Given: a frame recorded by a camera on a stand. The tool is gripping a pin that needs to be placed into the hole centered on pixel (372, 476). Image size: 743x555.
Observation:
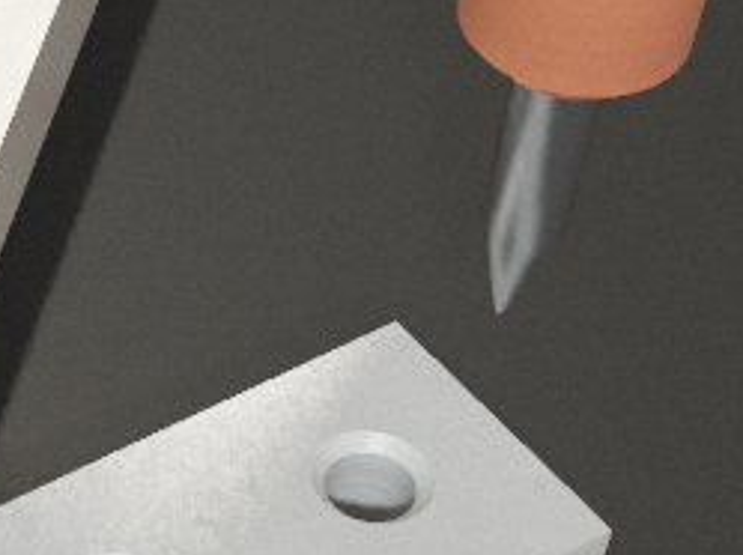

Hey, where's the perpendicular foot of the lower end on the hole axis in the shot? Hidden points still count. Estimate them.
(389, 398)

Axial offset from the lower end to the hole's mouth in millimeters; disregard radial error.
7.9 mm

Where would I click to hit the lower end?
(500, 308)

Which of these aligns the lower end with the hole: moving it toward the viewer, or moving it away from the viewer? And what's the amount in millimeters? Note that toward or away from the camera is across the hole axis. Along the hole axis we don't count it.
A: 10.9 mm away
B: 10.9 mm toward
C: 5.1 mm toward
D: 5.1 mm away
B

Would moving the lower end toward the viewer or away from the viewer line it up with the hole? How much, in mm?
10.9 mm toward

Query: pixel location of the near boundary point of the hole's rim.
(364, 510)

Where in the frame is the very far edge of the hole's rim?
(380, 444)

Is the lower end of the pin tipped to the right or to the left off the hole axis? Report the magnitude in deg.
0°

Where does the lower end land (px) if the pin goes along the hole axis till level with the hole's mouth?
(480, 387)

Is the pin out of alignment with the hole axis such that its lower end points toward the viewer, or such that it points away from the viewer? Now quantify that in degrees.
0°

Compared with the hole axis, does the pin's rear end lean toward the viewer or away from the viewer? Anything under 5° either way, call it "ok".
ok
